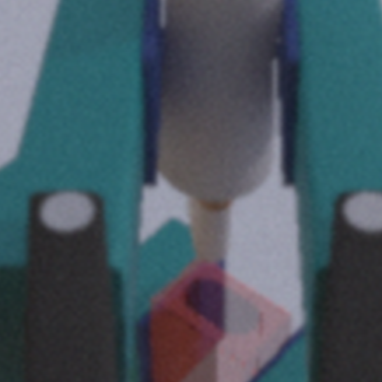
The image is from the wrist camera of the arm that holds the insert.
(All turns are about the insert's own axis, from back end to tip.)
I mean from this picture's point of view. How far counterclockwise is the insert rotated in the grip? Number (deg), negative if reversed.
10
